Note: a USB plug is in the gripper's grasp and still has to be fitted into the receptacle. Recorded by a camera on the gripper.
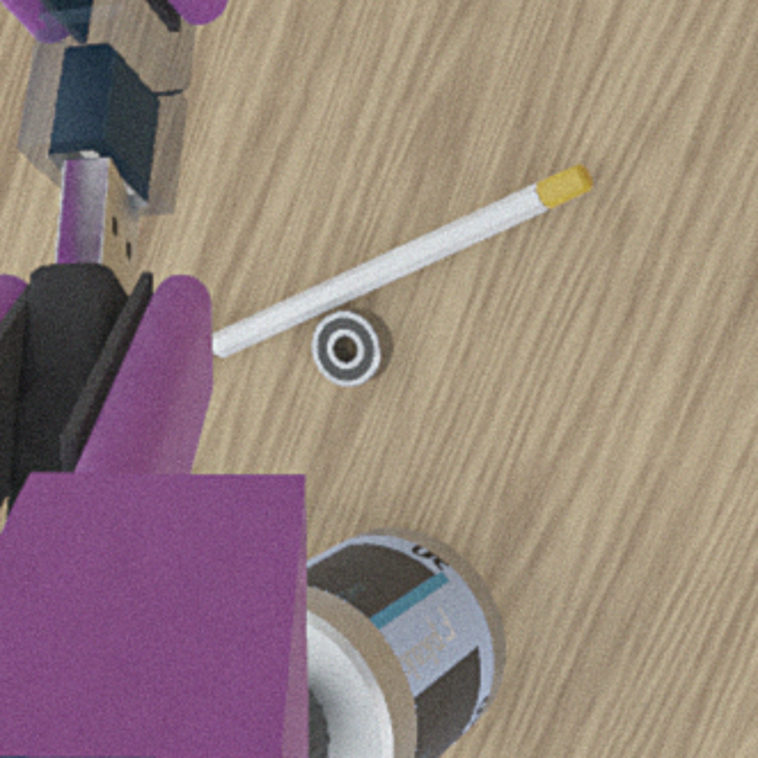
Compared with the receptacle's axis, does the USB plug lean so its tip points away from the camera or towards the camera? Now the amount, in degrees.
2° away
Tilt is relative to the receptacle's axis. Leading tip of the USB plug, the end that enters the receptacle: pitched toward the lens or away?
Away
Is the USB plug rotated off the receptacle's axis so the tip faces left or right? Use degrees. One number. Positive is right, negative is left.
-3
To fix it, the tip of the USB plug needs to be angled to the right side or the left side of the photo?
It needs to be angled to the right side.
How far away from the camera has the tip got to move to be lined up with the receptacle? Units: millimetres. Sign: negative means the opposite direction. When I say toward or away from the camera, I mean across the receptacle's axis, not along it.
3.3
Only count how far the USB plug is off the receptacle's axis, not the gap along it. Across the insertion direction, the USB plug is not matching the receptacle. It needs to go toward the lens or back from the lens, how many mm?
Back from the lens, 3.3 mm.
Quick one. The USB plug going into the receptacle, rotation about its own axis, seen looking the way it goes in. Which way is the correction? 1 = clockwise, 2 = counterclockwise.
2
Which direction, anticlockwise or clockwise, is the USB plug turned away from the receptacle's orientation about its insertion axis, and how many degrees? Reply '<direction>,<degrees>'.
clockwise,11
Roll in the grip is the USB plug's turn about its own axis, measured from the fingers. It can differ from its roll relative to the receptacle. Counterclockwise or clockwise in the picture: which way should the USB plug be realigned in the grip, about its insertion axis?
clockwise
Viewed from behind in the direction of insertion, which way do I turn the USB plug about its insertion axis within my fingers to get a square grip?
Clockwise
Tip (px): (103, 186)
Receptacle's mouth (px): (98, 181)
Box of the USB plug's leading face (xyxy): [63, 155, 140, 214]
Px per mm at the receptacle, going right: 10.2
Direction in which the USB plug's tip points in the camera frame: [0.01, -0.91, 0.42]
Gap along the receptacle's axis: 2.0 mm
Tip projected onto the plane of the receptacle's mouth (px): (105, 168)
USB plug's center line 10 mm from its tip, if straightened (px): (89, 281)
